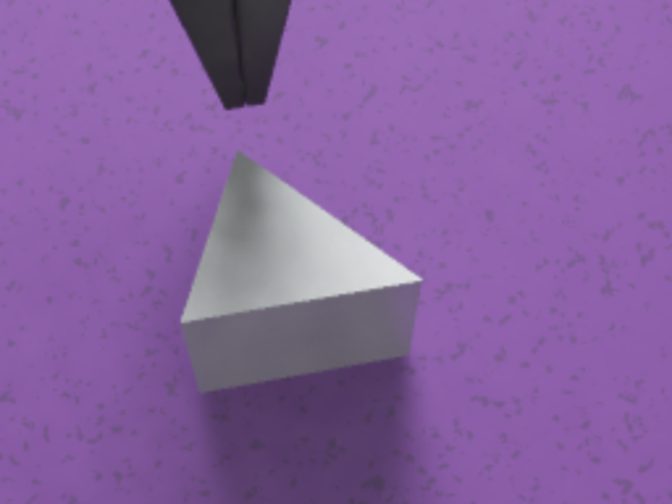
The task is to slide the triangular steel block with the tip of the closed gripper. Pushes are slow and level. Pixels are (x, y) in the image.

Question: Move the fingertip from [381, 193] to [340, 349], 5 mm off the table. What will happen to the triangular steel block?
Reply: It slides, and turns clockwise by about 40° (seen from above).
